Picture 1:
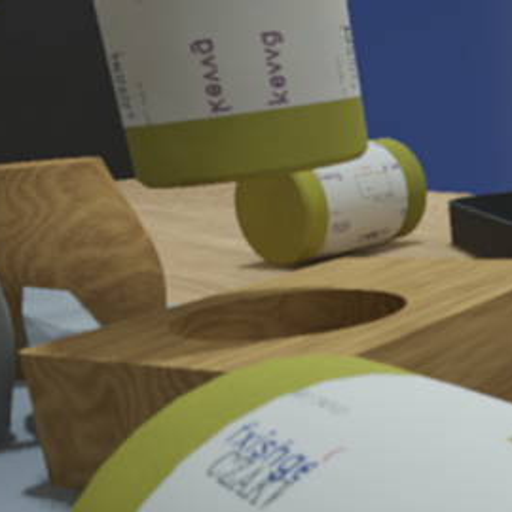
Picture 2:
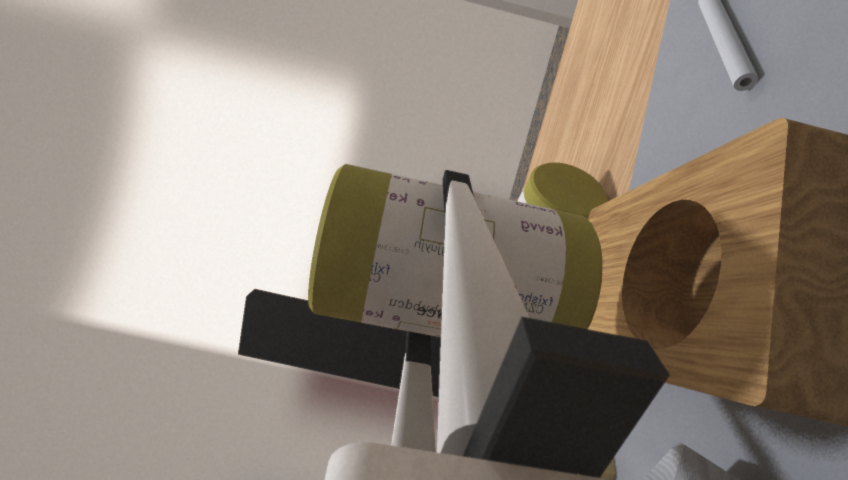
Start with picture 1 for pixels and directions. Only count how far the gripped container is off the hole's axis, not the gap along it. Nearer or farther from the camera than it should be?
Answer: farther
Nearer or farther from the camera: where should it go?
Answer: nearer
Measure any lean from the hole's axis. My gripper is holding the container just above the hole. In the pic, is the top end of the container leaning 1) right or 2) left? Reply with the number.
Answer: 2
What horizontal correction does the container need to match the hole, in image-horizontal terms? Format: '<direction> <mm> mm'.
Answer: right 3.3 mm
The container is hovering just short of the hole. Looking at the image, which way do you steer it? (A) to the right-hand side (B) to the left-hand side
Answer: A
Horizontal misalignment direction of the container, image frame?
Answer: left
